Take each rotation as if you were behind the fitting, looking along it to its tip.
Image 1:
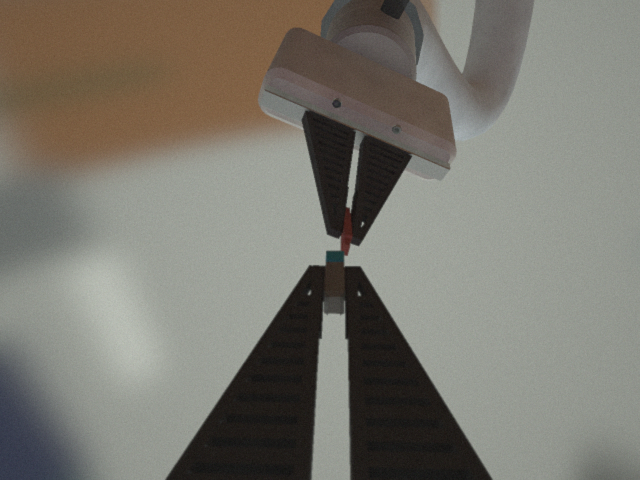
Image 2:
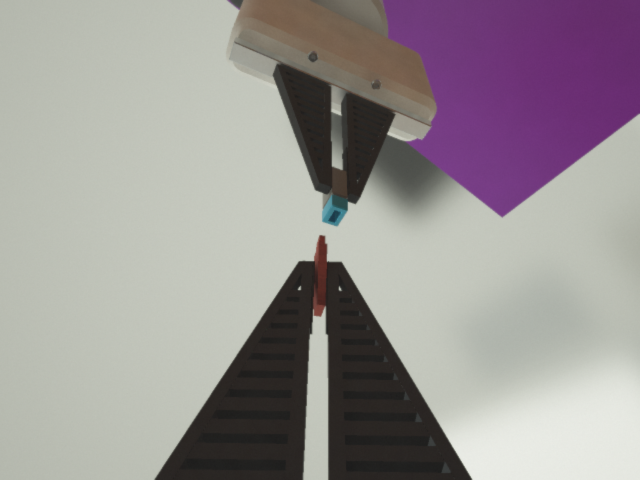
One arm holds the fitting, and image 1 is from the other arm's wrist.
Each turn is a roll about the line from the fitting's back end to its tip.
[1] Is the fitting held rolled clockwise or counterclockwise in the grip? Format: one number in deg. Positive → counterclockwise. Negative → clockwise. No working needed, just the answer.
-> -11.3
